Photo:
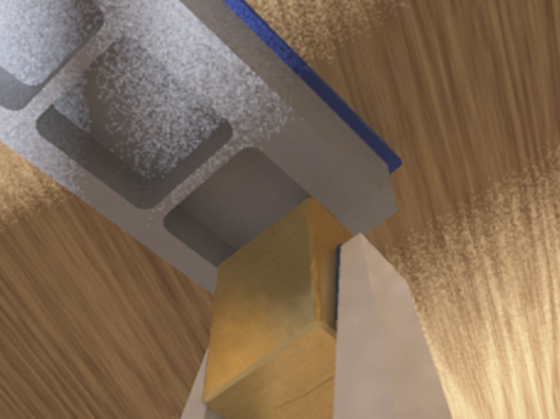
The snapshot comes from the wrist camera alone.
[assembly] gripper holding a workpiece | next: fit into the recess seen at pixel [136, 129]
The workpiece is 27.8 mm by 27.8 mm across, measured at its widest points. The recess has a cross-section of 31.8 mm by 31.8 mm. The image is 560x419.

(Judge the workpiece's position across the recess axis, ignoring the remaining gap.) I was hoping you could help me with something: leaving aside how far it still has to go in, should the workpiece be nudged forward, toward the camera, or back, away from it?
forward
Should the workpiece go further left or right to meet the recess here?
left
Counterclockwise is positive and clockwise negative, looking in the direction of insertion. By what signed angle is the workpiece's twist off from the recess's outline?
-2°
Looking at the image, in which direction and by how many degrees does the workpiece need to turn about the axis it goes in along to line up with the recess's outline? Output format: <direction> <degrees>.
counterclockwise 2
